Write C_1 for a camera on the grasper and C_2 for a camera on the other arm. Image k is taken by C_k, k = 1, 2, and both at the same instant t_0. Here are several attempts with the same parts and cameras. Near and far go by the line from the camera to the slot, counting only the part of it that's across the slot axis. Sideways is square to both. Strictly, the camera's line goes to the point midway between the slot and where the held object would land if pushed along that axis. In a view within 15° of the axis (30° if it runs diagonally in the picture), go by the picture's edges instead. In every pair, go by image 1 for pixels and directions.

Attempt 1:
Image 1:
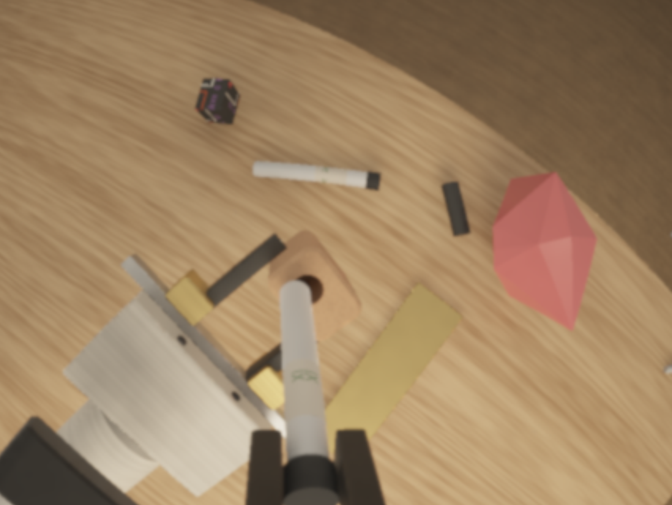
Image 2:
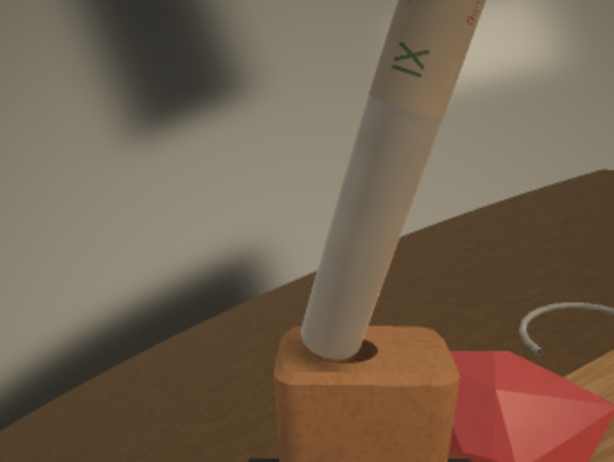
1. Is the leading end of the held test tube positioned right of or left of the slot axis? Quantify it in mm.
4.8 mm left
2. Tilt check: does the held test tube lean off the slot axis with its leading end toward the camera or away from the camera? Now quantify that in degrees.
18 deg toward
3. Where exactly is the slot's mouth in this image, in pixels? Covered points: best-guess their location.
[307, 290]
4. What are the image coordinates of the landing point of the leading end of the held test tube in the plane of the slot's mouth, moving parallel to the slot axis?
[294, 290]

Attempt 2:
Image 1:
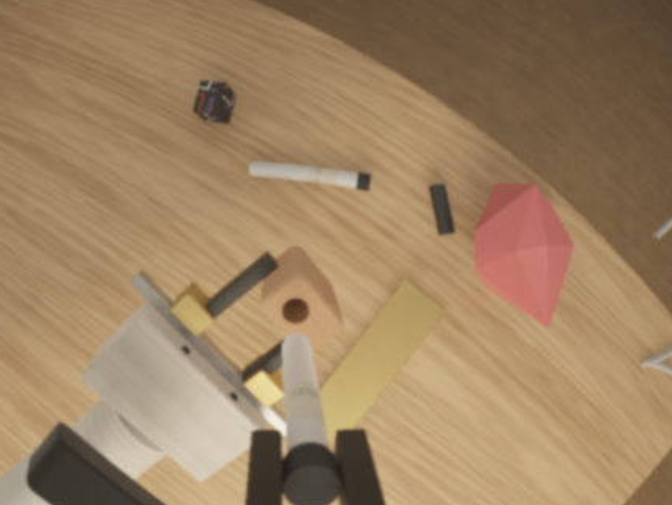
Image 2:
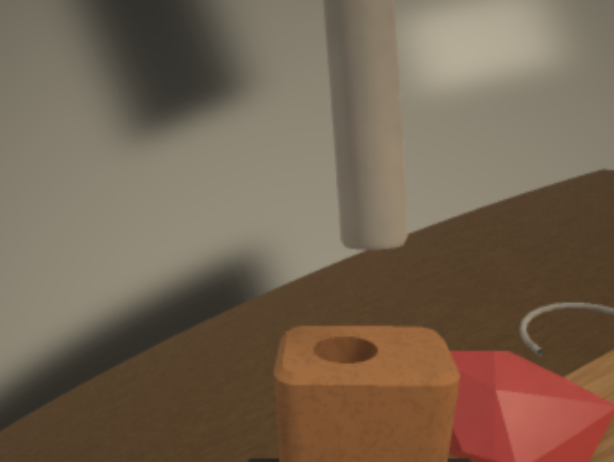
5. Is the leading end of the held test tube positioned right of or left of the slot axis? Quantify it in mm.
0.7 mm left
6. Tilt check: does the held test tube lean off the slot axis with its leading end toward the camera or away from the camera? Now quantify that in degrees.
5 deg away
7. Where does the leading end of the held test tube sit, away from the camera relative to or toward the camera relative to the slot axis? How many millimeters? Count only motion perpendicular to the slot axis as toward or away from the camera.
5.7 mm away
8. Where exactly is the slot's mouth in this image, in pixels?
[295, 311]
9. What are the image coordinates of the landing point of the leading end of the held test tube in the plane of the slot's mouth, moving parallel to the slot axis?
[294, 323]

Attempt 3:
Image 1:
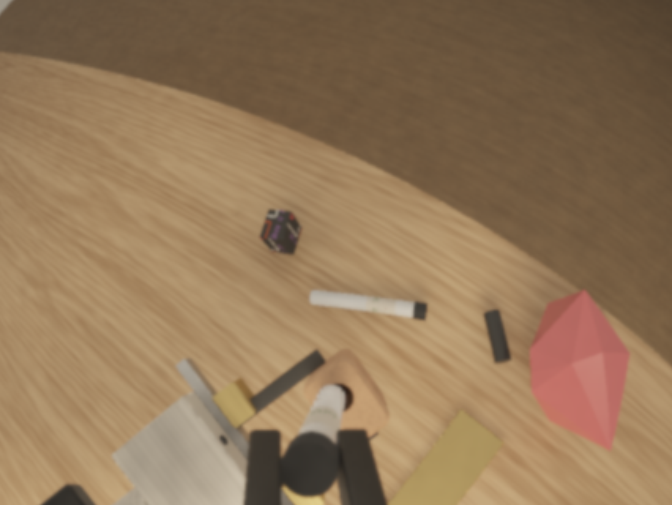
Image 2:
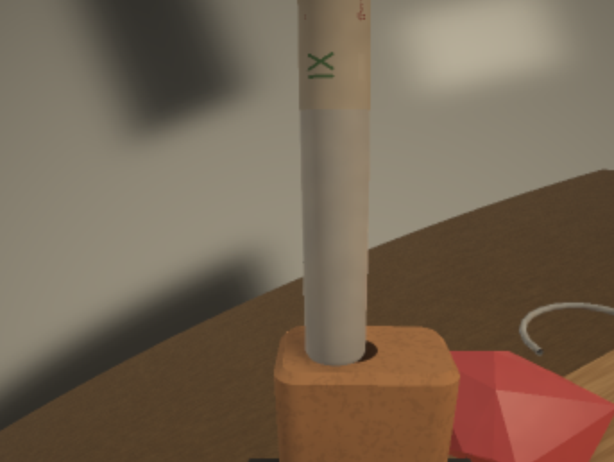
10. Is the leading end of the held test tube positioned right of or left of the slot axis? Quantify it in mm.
3.1 mm left
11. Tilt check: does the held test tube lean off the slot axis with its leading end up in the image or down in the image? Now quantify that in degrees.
0 deg
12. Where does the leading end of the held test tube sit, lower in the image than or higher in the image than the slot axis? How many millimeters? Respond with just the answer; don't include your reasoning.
0.0 mm
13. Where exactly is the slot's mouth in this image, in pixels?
[339, 398]
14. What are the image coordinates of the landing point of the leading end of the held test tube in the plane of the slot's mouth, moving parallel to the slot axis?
[331, 397]

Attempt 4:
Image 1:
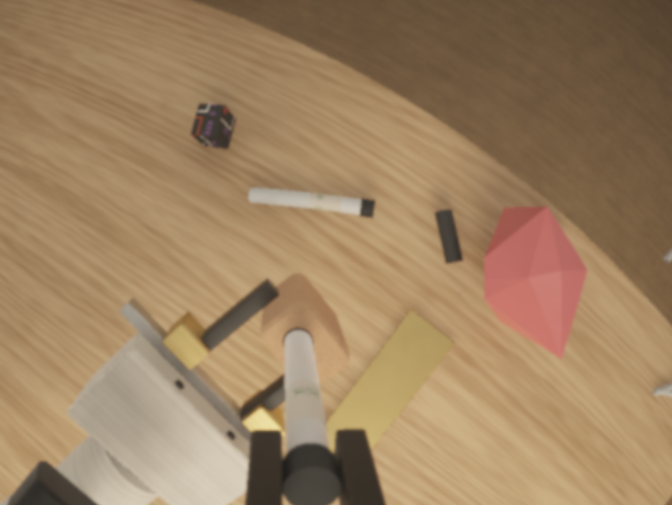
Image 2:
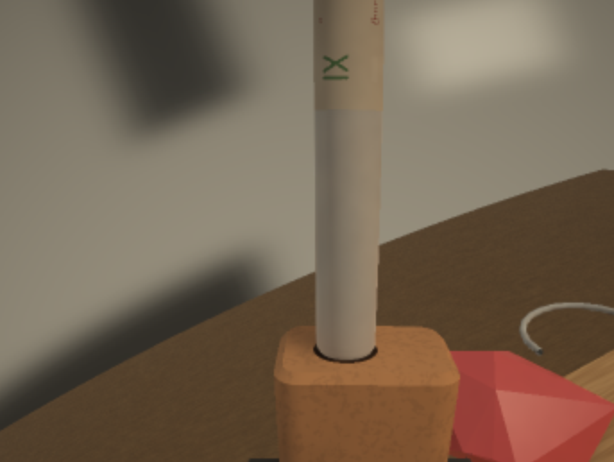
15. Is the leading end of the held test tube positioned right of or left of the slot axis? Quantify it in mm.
0.0 mm
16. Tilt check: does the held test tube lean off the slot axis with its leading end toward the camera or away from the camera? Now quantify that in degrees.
0 deg
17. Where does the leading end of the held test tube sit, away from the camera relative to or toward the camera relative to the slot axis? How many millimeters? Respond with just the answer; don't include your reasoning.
0.0 mm
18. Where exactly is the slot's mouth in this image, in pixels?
[298, 342]
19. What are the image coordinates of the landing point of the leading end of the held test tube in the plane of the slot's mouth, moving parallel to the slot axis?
[298, 342]

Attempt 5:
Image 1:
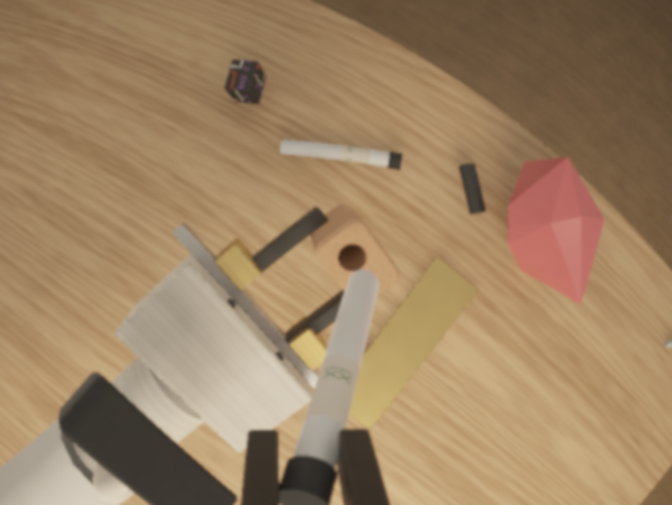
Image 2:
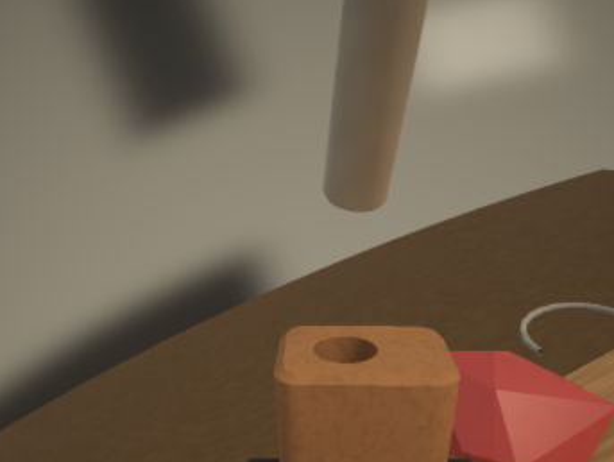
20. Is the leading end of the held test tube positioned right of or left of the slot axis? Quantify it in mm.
0.8 mm left
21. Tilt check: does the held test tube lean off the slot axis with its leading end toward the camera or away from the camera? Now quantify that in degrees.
8 deg toward
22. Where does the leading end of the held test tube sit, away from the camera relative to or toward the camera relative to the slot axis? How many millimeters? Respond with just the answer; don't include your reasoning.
1.2 mm away
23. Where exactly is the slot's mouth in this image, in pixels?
[352, 257]
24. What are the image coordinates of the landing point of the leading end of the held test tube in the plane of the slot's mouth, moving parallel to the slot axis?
[352, 261]

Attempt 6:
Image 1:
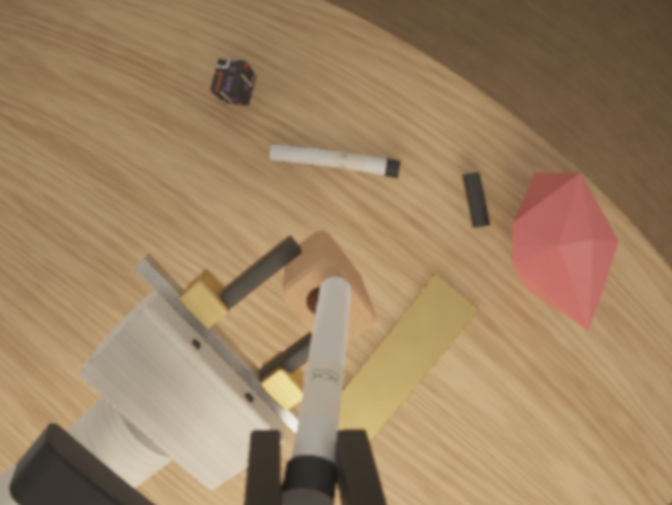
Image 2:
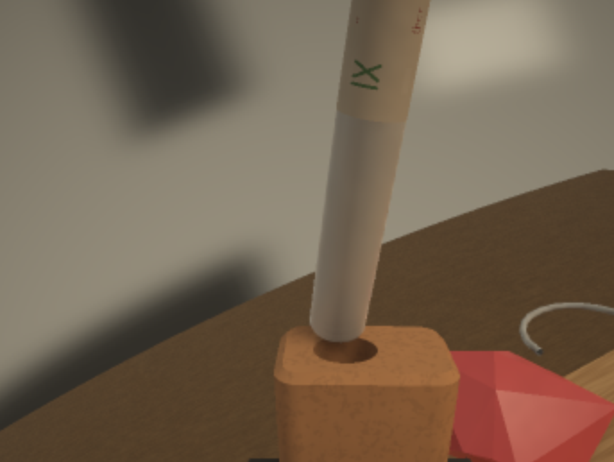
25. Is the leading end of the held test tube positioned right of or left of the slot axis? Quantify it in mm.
5.7 mm right
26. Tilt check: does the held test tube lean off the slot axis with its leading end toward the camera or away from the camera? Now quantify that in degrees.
13 deg toward
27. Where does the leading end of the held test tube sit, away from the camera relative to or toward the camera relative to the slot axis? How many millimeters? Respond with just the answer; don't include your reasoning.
4.8 mm toward
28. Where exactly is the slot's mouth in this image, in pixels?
[322, 301]
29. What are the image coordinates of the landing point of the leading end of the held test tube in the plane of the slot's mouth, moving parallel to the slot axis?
[335, 286]
